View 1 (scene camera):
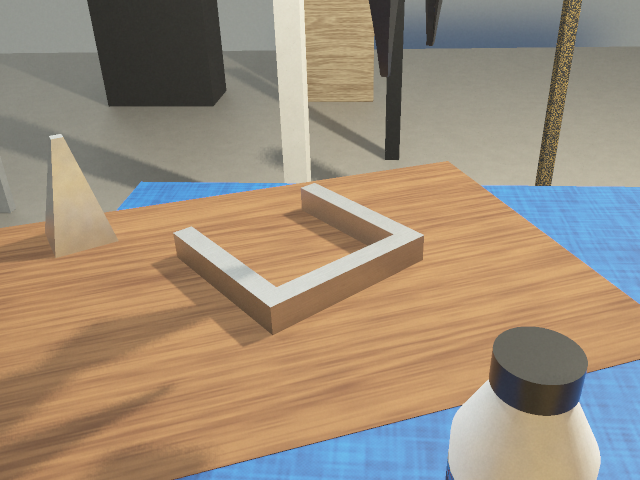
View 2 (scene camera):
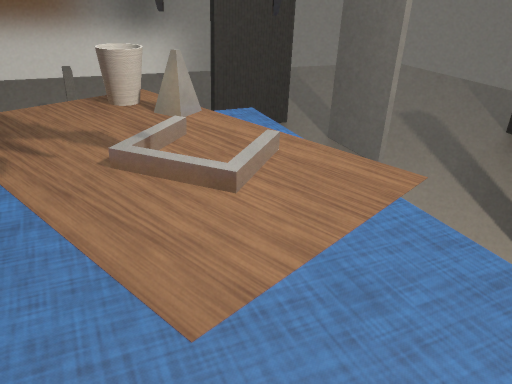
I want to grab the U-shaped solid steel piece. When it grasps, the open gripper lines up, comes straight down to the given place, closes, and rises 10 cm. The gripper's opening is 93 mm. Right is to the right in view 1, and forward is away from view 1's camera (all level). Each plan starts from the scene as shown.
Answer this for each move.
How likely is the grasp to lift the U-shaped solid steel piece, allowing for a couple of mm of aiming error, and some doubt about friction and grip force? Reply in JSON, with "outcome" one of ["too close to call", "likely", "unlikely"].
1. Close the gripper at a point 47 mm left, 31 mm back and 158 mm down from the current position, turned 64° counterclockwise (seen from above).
{"outcome": "too close to call"}
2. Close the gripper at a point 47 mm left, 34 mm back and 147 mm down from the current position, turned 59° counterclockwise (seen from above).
{"outcome": "unlikely"}
